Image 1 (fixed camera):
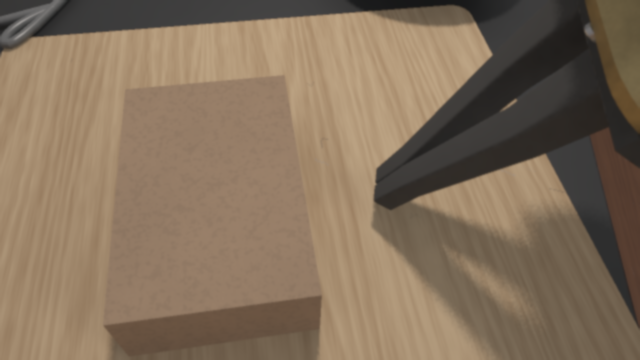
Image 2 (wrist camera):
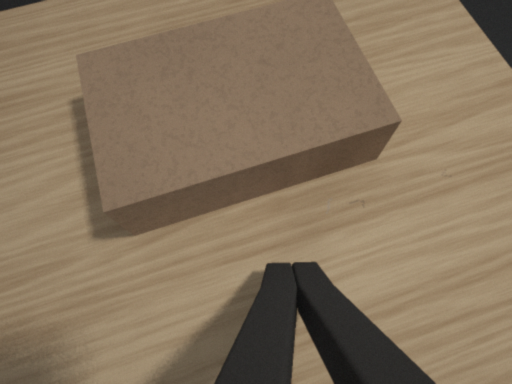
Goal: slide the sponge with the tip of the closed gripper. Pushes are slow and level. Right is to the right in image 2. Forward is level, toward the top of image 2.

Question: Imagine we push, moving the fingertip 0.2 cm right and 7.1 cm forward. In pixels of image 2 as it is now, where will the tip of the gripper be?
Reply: (291, 100)

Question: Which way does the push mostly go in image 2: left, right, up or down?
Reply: up

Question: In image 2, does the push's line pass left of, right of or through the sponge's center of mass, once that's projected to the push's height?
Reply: Right of it

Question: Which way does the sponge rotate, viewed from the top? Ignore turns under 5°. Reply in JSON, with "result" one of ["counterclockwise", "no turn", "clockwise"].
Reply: {"result": "counterclockwise"}
